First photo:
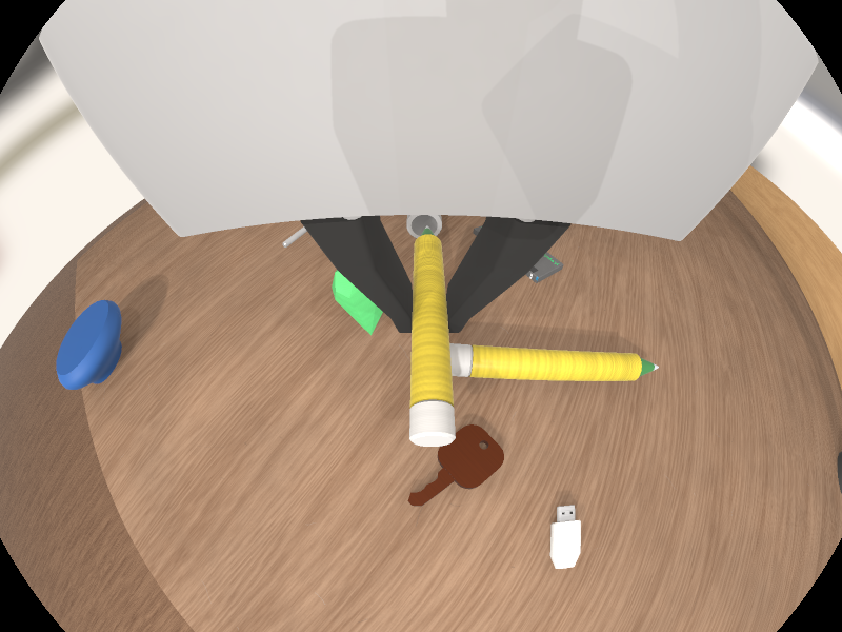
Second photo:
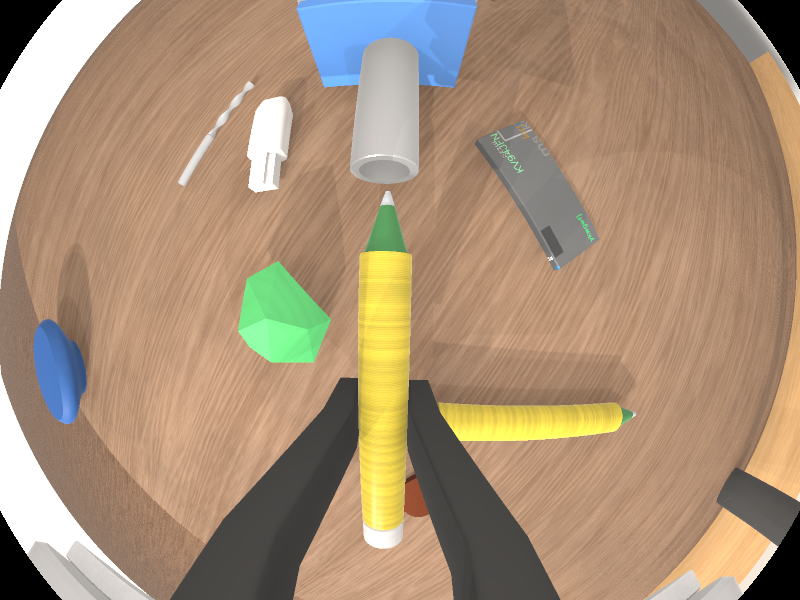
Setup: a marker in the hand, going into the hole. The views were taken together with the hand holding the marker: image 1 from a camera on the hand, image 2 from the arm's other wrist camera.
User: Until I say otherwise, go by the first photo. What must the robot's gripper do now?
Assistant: Move the marker 1.8 mm left and 5.1 mm farther from the camera. Then push it straight in.
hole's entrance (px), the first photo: [424, 225]
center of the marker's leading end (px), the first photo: [427, 226]
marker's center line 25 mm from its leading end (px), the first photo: [428, 251]
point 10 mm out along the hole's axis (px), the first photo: [424, 234]
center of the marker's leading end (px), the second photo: [388, 192]
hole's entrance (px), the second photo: [384, 171]
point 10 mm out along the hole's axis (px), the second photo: [383, 199]
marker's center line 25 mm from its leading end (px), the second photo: [385, 273]
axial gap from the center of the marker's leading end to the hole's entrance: 9.5 mm
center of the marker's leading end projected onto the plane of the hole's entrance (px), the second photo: [389, 164]
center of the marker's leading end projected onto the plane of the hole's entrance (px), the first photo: [427, 218]
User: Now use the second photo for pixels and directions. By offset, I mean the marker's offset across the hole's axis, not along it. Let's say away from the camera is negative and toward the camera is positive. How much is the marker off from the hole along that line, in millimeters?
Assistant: +5.2 mm
